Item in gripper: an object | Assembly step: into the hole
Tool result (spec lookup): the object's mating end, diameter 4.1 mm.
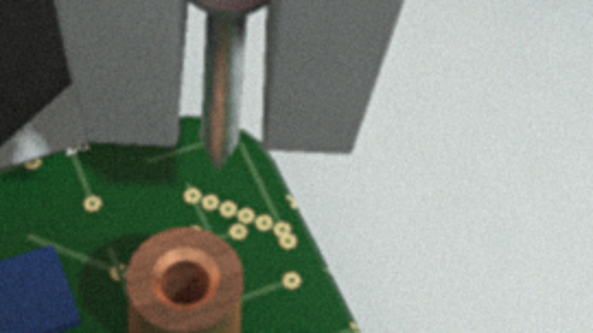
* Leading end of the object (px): (217, 168)
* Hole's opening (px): (185, 278)
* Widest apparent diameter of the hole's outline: 51 px
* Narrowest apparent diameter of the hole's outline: 45 px
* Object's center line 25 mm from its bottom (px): (226, 21)
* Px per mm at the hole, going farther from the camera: 8.6
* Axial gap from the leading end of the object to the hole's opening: 2.9 mm
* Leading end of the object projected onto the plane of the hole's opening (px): (217, 183)
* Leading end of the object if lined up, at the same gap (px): (185, 264)
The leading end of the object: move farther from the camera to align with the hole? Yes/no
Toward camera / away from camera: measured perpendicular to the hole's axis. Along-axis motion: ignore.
No
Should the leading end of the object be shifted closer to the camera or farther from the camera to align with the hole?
Closer
